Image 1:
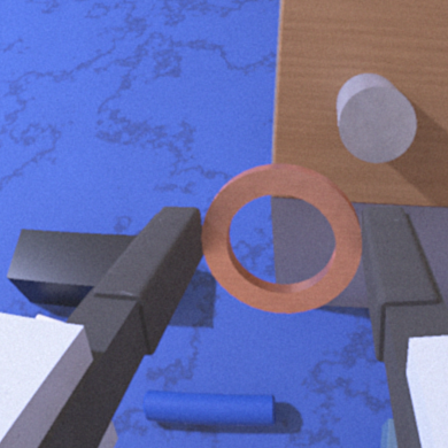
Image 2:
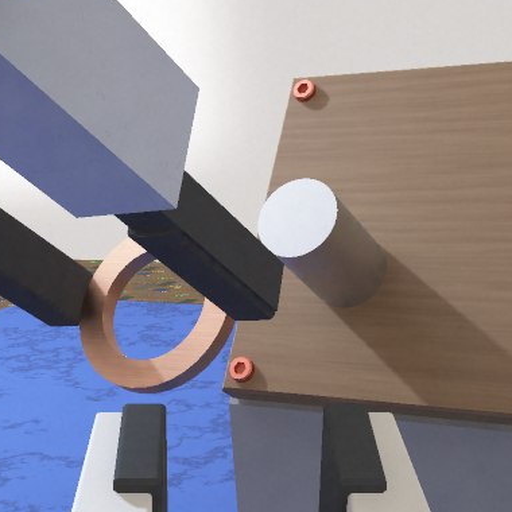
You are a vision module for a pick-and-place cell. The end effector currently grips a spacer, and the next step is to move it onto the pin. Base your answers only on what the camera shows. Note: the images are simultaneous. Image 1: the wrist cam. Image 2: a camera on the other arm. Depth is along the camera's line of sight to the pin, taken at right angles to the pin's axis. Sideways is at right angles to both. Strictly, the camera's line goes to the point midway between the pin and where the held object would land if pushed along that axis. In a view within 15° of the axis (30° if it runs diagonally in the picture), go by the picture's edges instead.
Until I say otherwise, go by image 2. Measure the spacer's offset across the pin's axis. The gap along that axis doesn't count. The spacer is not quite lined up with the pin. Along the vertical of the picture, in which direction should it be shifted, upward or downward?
Upward
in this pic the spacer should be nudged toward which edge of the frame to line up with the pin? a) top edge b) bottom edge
a
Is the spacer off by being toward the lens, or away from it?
Away from the lens, 3 mm.
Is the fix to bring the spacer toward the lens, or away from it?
Toward the lens, 3 mm.
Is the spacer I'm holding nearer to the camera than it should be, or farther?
It's farther than it should be.
